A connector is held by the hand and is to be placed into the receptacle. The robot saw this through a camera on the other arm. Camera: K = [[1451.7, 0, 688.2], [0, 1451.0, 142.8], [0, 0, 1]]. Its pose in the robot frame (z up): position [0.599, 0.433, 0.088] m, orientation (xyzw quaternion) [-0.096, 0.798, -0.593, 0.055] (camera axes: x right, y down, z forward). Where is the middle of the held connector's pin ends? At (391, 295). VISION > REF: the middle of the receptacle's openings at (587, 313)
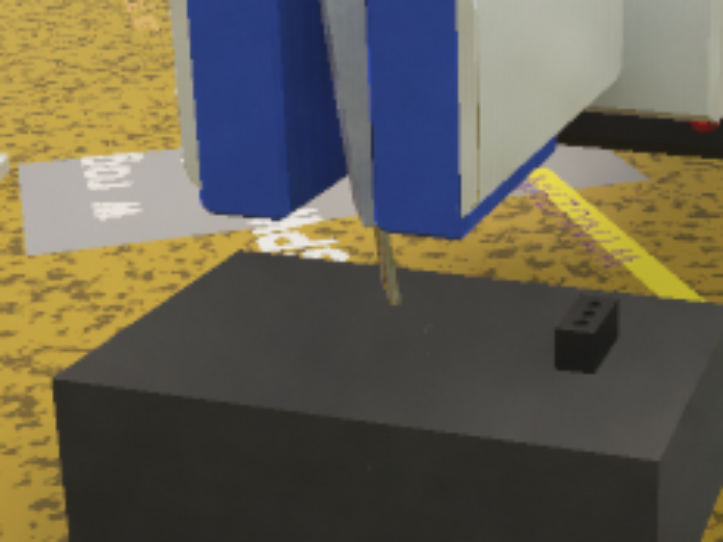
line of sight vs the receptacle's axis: 66.3°
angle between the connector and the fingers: 88.4°
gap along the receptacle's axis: 9.1 mm
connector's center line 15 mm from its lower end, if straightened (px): (386, 138)
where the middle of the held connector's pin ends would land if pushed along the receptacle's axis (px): (395, 386)

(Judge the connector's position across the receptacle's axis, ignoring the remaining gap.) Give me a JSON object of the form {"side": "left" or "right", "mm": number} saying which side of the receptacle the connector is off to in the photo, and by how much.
{"side": "left", "mm": 18.9}

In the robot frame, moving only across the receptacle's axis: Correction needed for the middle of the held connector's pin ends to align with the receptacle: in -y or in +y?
-y

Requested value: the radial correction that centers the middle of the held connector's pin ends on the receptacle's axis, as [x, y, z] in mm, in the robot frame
[-12.4, -21.1, 0.0]

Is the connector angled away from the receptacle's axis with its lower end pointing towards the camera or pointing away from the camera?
towards

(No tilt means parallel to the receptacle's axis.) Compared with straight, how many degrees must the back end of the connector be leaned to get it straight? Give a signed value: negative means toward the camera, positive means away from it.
-4.2°

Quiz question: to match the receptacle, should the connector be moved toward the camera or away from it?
Away from it

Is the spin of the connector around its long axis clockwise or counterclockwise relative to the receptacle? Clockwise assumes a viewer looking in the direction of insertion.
counterclockwise

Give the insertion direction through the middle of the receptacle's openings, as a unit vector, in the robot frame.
[0.00, 0.00, -1.00]

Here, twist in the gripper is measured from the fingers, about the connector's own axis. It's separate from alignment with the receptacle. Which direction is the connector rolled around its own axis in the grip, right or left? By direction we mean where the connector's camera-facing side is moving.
right

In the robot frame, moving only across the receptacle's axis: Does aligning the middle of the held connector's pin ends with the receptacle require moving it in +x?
no
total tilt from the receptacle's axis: 8.3°
